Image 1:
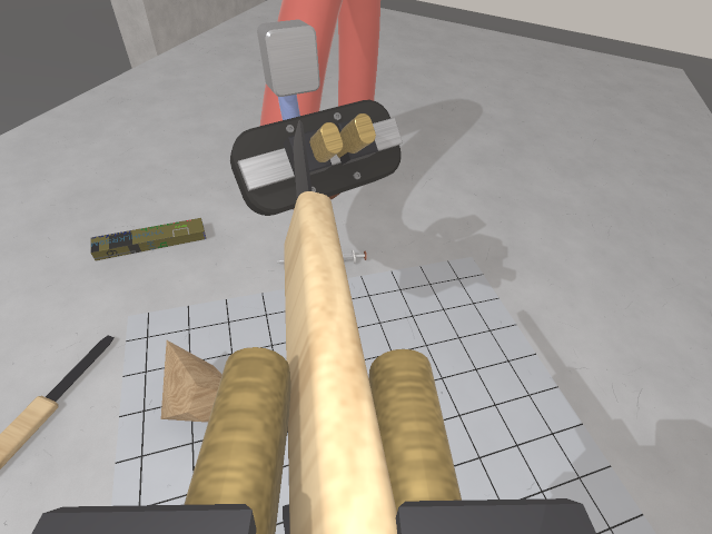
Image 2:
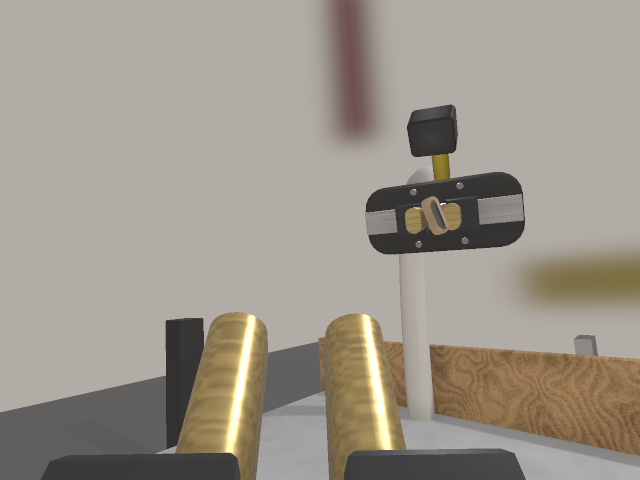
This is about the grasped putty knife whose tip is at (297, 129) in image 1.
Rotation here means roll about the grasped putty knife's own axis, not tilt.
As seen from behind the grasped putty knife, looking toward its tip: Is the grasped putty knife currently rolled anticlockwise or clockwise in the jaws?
clockwise
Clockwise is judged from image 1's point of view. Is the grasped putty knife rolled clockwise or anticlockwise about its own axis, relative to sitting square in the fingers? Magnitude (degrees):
16° clockwise
